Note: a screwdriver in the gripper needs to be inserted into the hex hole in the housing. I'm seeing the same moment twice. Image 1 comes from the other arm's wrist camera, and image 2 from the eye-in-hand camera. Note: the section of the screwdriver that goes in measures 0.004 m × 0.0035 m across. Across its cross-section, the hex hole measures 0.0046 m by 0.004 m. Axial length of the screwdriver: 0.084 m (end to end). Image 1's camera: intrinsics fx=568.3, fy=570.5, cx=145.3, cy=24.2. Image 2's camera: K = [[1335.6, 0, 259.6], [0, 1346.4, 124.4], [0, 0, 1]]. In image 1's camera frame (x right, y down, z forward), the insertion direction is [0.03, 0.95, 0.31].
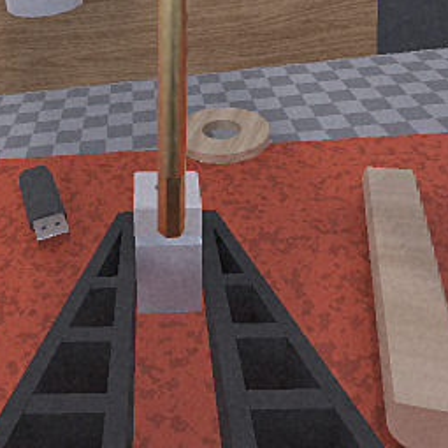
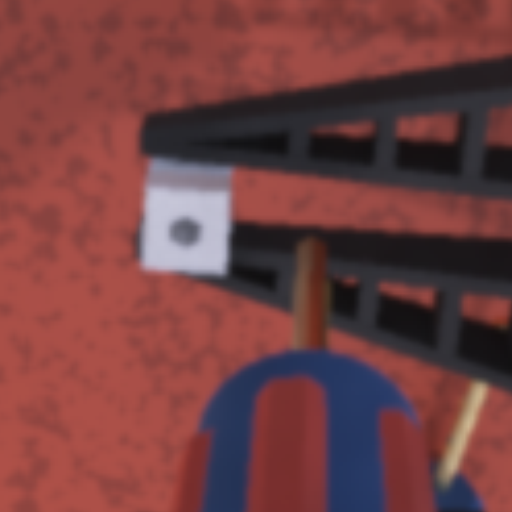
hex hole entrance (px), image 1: (166, 187)
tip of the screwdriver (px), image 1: (171, 231)
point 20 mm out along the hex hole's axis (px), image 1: (164, 82)
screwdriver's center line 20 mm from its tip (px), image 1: (172, 105)
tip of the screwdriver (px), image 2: (311, 250)
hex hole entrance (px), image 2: (185, 232)
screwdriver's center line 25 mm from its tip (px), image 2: (310, 348)
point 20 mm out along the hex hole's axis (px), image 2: (175, 309)
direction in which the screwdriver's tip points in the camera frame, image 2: [0.04, -0.33, 0.94]
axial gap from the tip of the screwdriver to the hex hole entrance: 3.3 mm
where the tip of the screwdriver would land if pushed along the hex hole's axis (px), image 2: (310, 239)
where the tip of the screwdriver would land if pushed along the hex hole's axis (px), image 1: (171, 250)
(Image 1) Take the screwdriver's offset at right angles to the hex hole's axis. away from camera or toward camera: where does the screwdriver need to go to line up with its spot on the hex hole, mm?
away from camera, 16.0 mm
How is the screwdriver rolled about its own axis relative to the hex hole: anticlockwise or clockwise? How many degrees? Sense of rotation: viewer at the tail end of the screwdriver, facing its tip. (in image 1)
Hard to tell from this view: probably between 17.0° clockwise and 13.0° anticlockwise. A closer look or another angle would help.
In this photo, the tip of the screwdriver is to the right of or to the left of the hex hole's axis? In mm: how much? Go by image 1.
right, 0.5 mm
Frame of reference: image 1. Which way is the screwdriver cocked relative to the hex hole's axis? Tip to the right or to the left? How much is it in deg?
left, 1.5°
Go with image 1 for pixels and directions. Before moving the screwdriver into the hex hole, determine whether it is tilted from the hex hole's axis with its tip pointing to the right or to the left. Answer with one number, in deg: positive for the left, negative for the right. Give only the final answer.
1.5
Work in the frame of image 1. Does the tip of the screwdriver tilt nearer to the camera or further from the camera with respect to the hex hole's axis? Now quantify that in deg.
nearer, 2.3°
